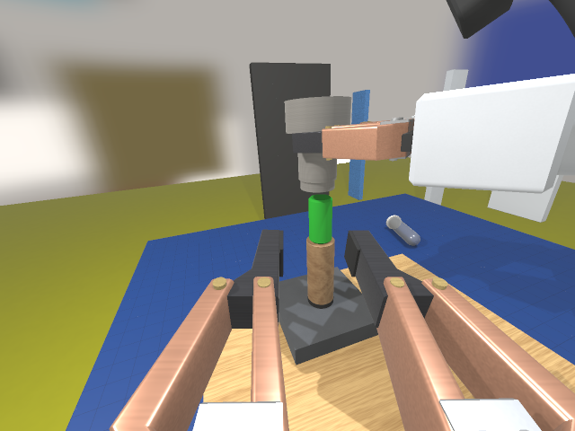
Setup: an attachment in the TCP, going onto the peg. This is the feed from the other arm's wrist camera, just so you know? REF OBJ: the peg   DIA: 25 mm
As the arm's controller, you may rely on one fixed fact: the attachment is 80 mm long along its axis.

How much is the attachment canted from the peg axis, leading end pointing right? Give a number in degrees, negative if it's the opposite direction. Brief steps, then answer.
Leading end at (317, 188)
50 mm back along its center line: (317, 135)
If it were straight, that would be at (317, 135)
The difference has a component of 0.3 px right
At about 1.09 px/mm, that's 0.3 / 1.09 = 0.3 mm
Its top leans asin(0.3 / 50) = 0° that way
Final answer: 0
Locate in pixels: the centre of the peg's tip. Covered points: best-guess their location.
(320, 197)
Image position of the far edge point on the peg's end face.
(320, 194)
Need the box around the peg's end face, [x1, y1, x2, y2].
[310, 194, 330, 200]
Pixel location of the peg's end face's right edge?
(330, 197)
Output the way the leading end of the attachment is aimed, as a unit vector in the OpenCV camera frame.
[0.05, 0.93, 0.37]
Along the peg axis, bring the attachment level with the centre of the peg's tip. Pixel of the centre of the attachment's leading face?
(317, 199)
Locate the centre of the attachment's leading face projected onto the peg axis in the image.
(320, 186)
